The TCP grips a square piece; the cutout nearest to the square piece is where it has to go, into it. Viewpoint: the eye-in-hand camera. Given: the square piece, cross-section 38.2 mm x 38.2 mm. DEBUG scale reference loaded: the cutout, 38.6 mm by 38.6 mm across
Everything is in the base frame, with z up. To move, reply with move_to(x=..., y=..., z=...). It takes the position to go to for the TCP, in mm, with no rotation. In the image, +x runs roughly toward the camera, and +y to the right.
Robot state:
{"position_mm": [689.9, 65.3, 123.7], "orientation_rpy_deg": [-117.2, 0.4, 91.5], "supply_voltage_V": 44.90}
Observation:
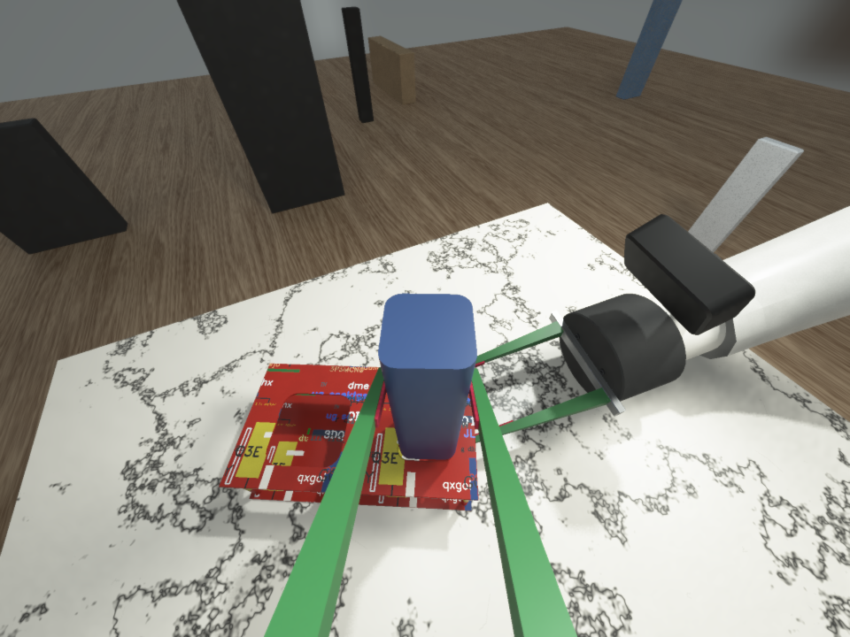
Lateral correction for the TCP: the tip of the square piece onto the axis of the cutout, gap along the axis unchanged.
move_to(x=687.9, y=63.6, z=123.7)
